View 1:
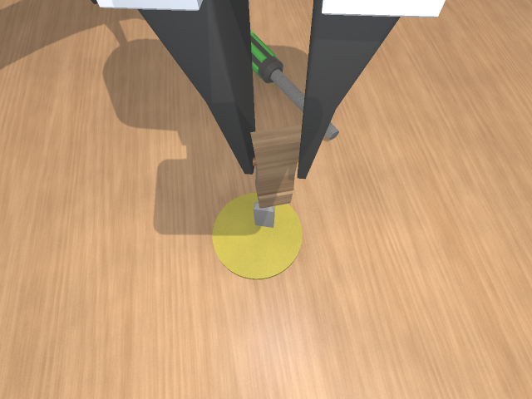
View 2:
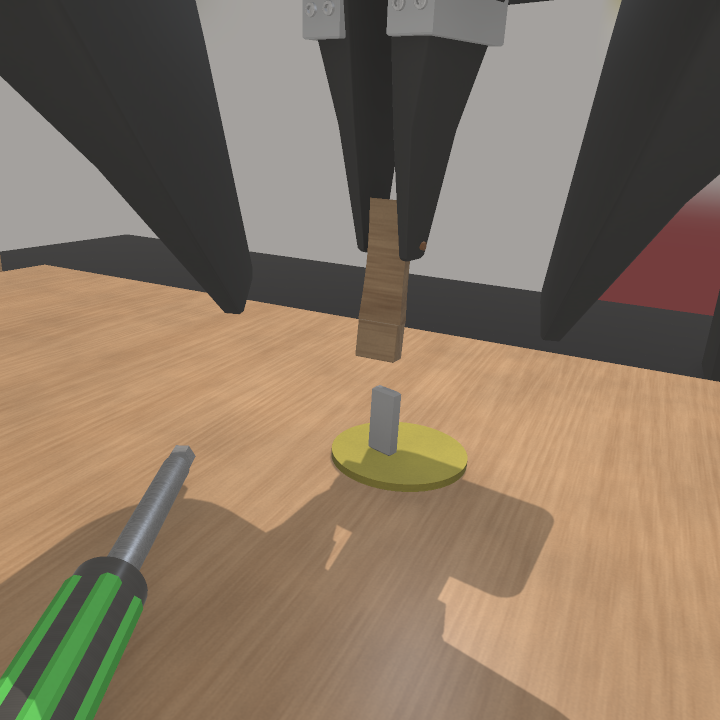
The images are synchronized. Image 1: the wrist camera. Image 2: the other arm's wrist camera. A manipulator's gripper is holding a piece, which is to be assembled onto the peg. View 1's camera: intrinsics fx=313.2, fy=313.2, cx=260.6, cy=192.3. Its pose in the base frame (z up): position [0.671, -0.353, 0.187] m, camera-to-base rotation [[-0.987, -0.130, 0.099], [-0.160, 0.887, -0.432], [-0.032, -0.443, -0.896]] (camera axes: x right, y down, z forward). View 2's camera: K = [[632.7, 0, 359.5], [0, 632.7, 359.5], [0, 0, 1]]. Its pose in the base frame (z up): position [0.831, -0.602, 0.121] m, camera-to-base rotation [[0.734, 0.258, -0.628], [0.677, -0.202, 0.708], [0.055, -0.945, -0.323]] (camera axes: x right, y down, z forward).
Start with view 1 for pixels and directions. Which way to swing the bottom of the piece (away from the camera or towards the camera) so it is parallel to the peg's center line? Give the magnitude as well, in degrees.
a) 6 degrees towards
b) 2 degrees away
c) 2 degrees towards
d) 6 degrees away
a
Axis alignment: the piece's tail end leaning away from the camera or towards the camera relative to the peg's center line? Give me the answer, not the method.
towards
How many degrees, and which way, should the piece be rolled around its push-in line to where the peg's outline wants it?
19° clockwise.
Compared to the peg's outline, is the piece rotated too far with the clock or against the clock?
against
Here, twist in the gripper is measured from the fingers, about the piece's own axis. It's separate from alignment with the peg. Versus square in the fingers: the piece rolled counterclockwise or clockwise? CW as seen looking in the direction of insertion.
counterclockwise
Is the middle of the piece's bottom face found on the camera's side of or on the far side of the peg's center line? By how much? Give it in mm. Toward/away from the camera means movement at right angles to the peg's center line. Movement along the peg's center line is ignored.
1 mm to the camera's side
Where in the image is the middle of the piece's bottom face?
(273, 197)
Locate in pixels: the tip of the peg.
(263, 206)
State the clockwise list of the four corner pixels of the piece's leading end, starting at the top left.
(256, 192), (287, 186), (291, 203), (259, 208)
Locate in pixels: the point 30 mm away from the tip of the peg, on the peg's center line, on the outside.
(262, 179)
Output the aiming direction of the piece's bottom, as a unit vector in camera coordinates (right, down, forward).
[0.02, 0.35, 0.94]
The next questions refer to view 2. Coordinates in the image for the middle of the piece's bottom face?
(378, 357)
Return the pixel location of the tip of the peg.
(386, 388)
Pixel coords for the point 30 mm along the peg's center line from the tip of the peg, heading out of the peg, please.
(392, 314)
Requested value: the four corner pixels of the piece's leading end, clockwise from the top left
(354, 355), (363, 351), (401, 358), (393, 363)
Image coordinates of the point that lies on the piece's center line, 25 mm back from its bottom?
(384, 294)
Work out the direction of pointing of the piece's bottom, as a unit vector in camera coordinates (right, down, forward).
[-0.10, 0.97, 0.23]
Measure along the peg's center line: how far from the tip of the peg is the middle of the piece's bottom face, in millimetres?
12 mm
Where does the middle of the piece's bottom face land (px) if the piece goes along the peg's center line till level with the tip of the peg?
(376, 385)
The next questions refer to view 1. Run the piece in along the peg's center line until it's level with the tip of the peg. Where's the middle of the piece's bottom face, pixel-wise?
(273, 206)
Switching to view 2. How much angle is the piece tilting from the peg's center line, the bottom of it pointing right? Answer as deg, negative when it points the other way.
-2
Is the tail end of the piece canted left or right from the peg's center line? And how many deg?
2 degrees right
